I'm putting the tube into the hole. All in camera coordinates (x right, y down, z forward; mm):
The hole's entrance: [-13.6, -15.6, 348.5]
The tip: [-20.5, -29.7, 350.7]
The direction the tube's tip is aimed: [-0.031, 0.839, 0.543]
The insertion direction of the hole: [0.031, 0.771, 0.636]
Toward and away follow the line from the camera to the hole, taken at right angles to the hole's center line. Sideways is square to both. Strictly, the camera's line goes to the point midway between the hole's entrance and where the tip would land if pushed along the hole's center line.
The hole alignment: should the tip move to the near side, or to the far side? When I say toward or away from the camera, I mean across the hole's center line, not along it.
near side
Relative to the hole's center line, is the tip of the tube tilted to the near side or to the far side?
near side
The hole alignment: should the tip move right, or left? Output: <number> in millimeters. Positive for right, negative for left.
5.7
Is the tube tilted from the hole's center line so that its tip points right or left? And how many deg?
left, 4 degrees
